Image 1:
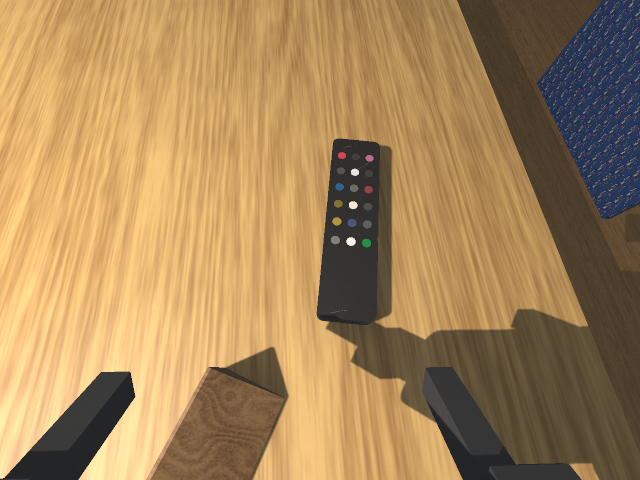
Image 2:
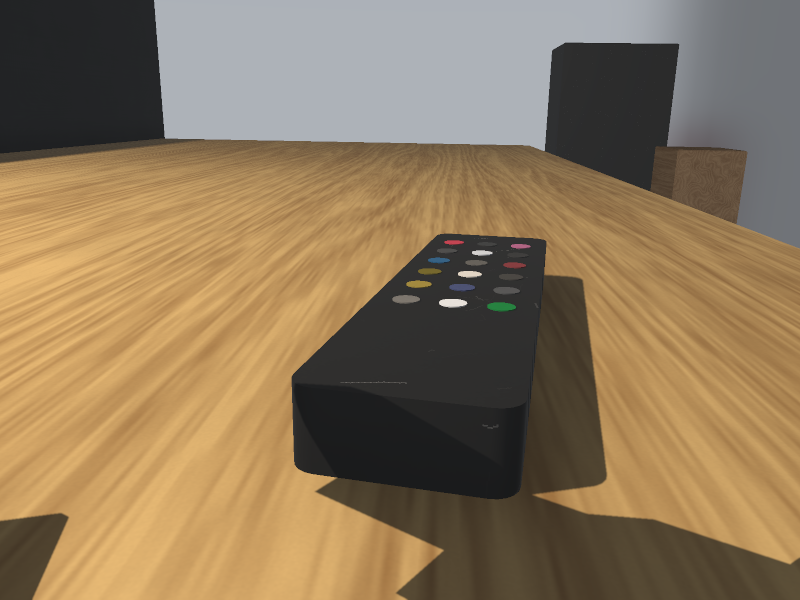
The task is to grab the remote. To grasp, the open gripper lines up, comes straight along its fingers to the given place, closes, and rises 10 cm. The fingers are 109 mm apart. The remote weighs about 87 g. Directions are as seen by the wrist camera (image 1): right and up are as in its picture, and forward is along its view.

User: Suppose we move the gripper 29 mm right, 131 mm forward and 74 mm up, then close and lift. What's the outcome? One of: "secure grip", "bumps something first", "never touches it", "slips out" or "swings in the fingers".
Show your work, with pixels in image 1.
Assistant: Open fingertips: (269, 213) and (404, 214)
Their height above the table: 14 mm
Way in: clear.
The fingers overlap it by 9 mm from their tips.
Width at the pads: 42 mm
Once gripped, the pads press on it about 5° from head-on.
Weight: about 87 g
Center of mass: (350, 223)
The pads can hold that.
Answer: secure grip

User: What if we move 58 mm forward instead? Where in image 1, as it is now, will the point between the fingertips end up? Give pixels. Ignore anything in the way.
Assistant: (294, 333)

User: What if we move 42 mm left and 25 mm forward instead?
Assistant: (196, 355)

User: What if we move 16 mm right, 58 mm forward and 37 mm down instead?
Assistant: (322, 399)

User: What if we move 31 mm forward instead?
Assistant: (289, 350)

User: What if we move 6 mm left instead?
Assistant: (264, 380)

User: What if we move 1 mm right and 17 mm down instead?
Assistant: (283, 425)

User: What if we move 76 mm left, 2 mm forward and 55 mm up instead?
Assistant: (84, 235)

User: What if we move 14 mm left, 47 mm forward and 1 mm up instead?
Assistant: (265, 338)
